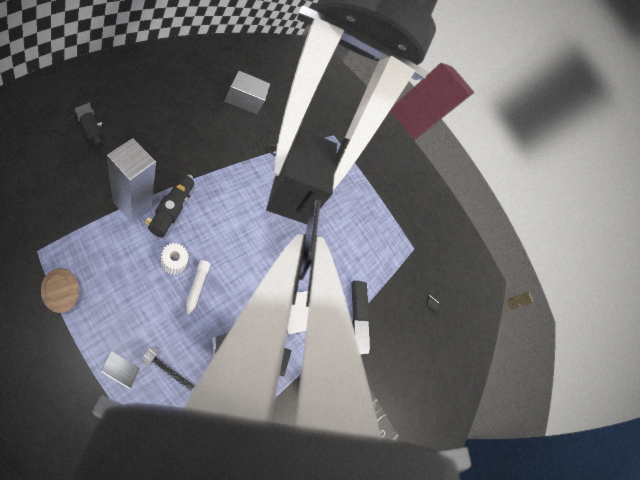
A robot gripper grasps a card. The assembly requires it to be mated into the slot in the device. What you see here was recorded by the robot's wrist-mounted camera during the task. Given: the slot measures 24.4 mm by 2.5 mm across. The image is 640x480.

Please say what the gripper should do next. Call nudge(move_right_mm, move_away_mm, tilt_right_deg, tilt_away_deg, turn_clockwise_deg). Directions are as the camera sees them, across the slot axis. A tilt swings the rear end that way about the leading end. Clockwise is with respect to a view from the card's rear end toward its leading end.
nudge(-6.5, 19.7, 0, 0, 12)
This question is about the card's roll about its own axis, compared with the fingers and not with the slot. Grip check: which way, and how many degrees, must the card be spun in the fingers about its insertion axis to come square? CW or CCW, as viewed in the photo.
CCW 8.5°
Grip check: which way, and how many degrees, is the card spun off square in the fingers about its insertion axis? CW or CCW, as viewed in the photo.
CW 8.5°
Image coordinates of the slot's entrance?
[303, 203]
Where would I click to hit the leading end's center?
[313, 213]
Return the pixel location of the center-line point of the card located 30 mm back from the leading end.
[305, 266]
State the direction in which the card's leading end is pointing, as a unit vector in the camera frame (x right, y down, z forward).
[0.11, -0.85, 0.52]
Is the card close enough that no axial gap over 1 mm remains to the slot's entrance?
no
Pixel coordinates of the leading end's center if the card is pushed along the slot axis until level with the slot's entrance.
[317, 183]
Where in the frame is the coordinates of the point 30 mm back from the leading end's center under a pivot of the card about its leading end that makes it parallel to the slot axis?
[305, 266]
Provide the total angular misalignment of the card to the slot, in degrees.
0.0°
